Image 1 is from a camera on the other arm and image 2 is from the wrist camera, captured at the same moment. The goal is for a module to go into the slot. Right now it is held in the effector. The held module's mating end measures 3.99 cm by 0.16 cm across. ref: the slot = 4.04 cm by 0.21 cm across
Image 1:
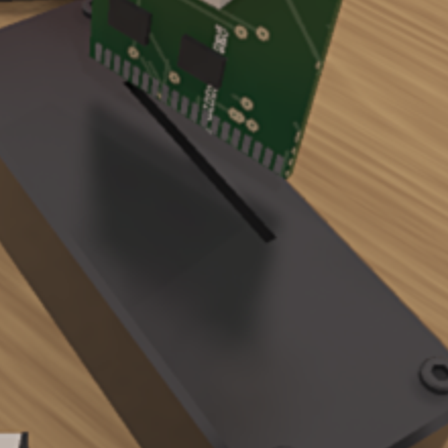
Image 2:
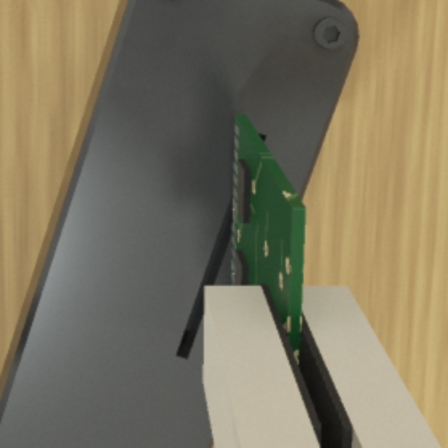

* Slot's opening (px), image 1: [194, 155]
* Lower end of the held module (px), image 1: [185, 113]
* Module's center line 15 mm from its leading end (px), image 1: [197, 40]
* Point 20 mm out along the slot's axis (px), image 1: [208, 61]
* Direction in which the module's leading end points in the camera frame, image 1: [-0.06, 0.65, 0.76]
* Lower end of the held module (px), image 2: [236, 236]
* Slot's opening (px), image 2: [220, 248]
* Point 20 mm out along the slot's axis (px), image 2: [236, 298]
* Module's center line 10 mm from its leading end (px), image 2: [247, 261]
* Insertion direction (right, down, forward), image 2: [-0.01, -0.18, 0.98]
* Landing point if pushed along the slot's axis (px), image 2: [232, 224]
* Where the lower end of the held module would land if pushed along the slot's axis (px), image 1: [182, 136]

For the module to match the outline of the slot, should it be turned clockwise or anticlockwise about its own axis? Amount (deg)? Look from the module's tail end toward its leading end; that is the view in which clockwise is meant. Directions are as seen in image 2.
18 degrees clockwise

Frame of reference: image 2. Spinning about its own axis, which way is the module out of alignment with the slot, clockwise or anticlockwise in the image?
It's out anticlockwise.

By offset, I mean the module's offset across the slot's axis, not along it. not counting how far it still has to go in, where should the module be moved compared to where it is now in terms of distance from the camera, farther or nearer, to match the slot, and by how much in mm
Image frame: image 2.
farther, 3 mm

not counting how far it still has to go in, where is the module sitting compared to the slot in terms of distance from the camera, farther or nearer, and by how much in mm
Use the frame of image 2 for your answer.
nearer, 3 mm

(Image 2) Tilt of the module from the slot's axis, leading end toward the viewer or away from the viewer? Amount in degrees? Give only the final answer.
1 degree toward

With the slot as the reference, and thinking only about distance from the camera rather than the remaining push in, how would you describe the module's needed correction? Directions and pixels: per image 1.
Closer to the camera

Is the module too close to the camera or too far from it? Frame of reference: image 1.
Too far
